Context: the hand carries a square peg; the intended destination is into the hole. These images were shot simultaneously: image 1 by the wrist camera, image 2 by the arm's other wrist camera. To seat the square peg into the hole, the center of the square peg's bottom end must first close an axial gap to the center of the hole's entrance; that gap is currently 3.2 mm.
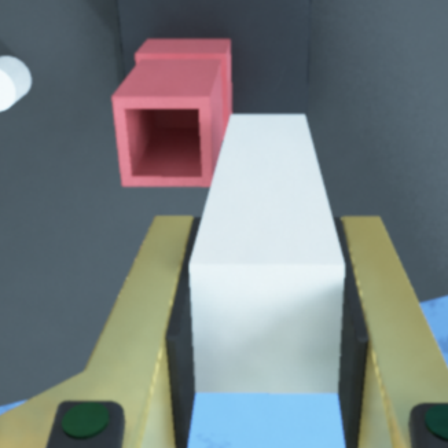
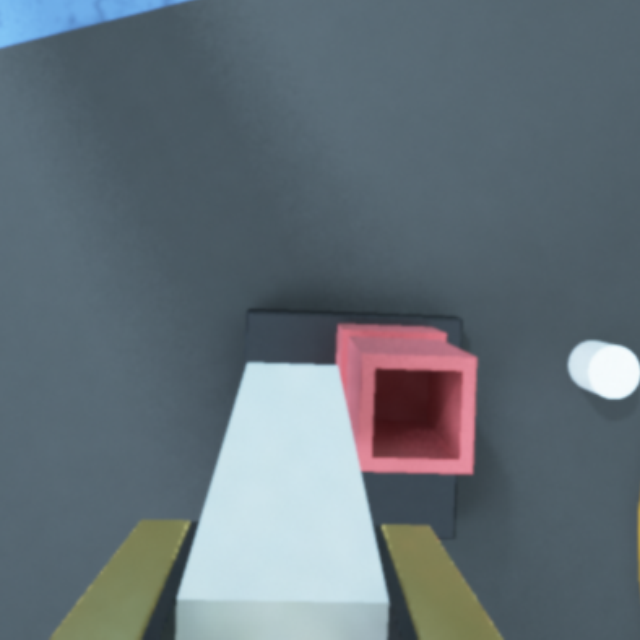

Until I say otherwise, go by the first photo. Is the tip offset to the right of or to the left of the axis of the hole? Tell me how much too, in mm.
right, 31.7 mm
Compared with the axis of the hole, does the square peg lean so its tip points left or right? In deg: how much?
right, 1.5°
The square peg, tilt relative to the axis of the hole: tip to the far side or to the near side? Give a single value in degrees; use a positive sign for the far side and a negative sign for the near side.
6.1
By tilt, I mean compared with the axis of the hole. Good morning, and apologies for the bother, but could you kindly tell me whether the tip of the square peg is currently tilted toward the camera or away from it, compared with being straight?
Away
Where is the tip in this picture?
(267, 150)
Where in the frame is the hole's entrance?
(164, 143)
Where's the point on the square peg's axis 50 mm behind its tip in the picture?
(267, 206)
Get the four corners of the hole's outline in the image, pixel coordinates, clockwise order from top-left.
(124, 108), (198, 108), (202, 177), (131, 176)
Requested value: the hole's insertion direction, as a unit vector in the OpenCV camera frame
[0.01, -0.46, 0.89]
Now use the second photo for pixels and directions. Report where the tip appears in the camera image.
(291, 408)
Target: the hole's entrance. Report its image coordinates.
(417, 414)
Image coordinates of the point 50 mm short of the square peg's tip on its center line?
(287, 491)
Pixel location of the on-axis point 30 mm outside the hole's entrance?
(440, 441)
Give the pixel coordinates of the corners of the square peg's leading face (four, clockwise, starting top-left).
(247, 362), (337, 365), (333, 453), (244, 450)
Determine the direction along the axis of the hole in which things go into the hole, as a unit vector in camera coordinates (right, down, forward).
[-0.05, 0.03, 1.00]
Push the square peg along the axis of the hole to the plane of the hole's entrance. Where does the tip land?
(291, 406)
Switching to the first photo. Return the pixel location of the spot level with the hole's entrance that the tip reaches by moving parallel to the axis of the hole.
(267, 147)
